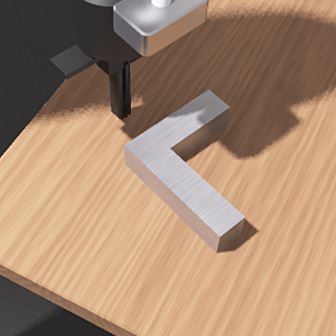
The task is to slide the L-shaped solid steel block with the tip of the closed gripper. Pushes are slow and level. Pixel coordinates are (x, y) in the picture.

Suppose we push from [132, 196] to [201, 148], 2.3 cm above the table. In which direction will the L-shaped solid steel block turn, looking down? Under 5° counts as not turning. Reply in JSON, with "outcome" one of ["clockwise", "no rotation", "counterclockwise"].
{"outcome": "no rotation"}
